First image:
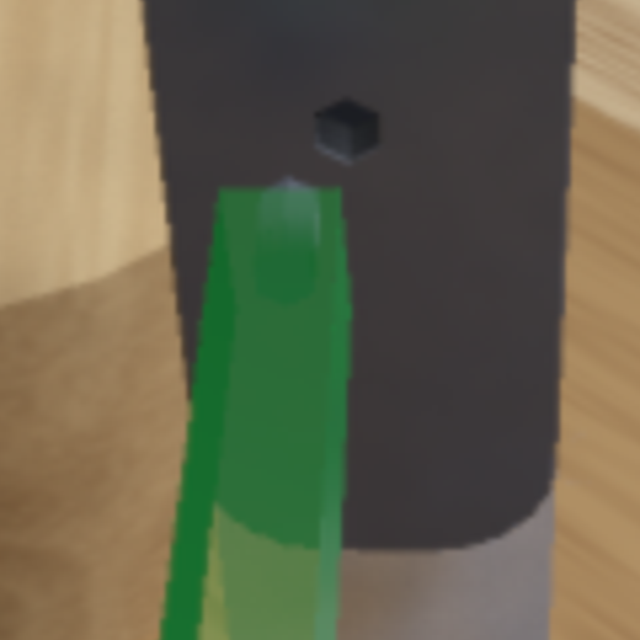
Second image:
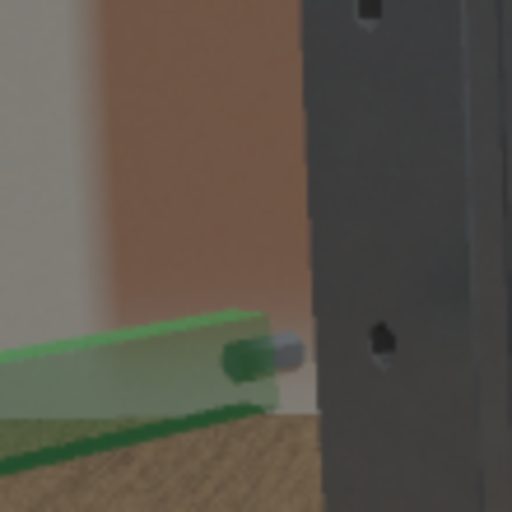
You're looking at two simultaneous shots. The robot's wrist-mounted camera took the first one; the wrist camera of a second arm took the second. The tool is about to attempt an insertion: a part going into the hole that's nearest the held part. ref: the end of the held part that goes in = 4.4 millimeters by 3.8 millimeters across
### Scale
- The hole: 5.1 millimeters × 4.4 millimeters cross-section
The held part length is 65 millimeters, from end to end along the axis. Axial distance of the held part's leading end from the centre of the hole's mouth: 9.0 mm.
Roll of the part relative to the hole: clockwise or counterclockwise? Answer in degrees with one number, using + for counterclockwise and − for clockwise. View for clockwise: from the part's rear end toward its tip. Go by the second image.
1.9
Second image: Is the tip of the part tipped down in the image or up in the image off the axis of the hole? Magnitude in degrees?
Up, 2.6°
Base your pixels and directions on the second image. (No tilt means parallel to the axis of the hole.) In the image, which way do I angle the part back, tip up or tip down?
Tip down
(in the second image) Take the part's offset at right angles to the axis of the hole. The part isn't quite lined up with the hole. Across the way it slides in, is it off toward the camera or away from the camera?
away
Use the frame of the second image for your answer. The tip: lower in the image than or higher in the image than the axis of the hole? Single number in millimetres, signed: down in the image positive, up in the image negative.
-0.9
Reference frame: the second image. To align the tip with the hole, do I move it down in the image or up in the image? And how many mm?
Down, 0.9 mm
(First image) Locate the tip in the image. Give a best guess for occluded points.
(291, 203)
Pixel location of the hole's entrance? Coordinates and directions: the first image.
(348, 130)
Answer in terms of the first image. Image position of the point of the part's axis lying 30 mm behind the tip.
(263, 524)
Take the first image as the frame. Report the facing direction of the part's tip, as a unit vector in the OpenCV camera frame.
[-0.02, -0.77, 0.64]
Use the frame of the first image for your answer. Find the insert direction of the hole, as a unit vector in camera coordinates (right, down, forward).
[-0.01, -0.74, 0.67]
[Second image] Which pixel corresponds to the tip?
(294, 350)
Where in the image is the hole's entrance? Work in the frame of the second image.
(382, 345)
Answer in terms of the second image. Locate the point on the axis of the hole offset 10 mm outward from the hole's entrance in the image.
(305, 357)
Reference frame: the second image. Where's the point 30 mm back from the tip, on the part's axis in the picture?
(39, 404)
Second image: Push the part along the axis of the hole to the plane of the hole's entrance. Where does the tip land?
(363, 340)
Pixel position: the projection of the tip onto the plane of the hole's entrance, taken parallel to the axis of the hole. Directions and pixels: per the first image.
(298, 127)
